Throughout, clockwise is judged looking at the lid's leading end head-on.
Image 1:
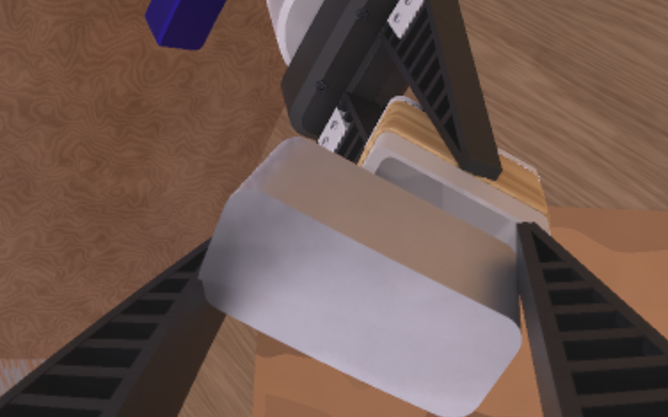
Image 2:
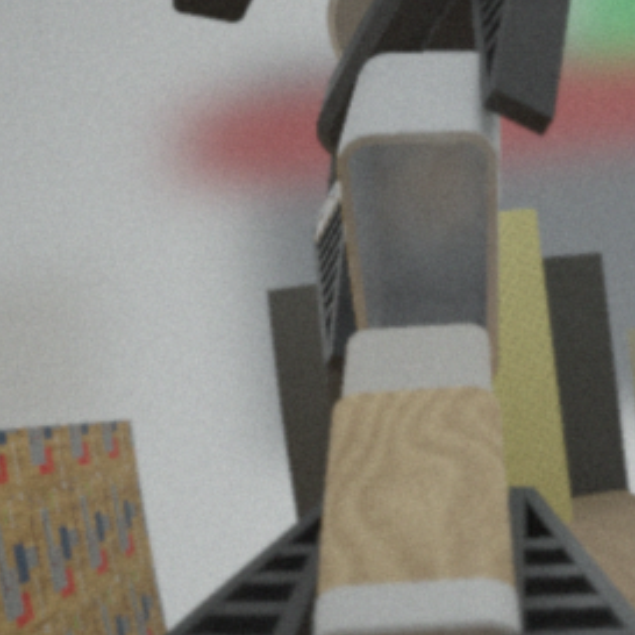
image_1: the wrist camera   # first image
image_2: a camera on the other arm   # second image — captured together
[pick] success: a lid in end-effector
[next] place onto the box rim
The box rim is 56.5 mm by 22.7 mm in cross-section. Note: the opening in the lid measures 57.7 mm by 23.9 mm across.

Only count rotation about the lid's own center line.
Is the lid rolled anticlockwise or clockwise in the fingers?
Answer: Anticlockwise
